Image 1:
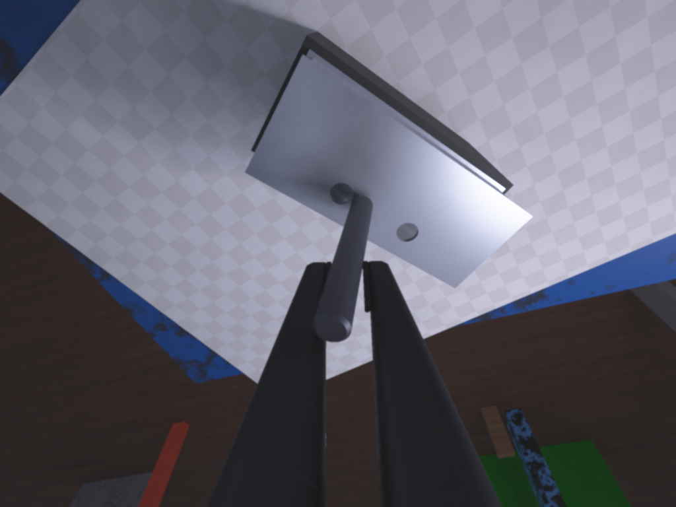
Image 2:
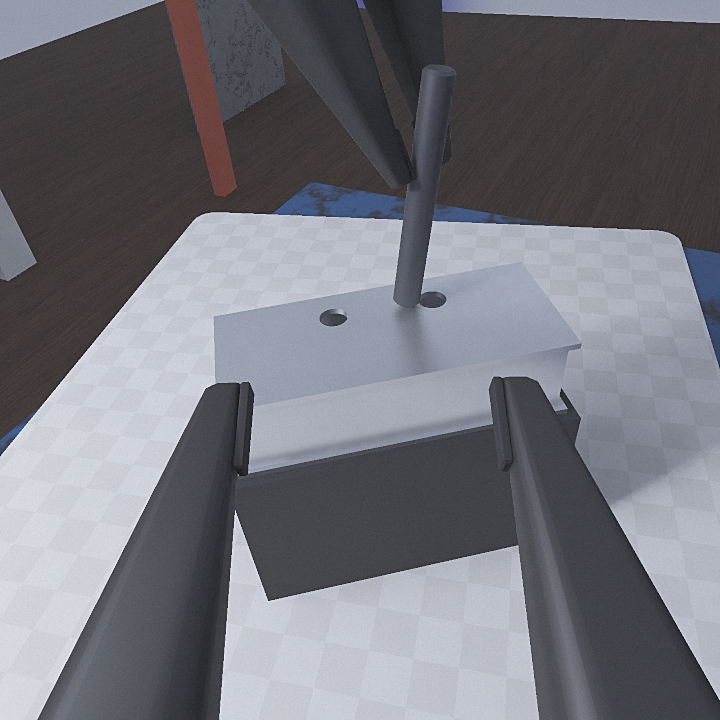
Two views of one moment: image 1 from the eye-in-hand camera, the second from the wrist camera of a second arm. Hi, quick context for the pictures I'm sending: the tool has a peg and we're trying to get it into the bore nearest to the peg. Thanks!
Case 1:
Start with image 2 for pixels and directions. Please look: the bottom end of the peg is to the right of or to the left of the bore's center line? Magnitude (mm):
10.4 mm left
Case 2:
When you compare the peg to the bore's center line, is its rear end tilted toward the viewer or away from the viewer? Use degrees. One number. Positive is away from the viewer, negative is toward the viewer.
4
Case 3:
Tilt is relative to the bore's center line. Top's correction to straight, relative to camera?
4° toward the camera.
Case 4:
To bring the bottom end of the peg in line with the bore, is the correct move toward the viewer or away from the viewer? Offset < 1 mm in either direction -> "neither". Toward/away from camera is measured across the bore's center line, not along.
Away
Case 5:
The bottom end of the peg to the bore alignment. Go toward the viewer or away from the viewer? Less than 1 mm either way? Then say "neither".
Away
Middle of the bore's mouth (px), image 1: (341,193)
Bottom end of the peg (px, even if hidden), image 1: (362,205)
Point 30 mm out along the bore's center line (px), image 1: (341,224)
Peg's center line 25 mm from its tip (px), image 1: (356,228)
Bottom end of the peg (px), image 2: (406,301)
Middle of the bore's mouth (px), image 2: (432,299)
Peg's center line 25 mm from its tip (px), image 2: (414,245)
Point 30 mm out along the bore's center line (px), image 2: (432,234)
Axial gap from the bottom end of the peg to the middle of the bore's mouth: 2.4 mm
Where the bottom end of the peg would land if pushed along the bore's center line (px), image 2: (406,306)
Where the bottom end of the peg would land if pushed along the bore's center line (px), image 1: (361,203)
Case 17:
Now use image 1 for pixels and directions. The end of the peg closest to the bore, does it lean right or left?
It leans right.
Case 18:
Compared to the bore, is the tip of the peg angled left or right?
Right.
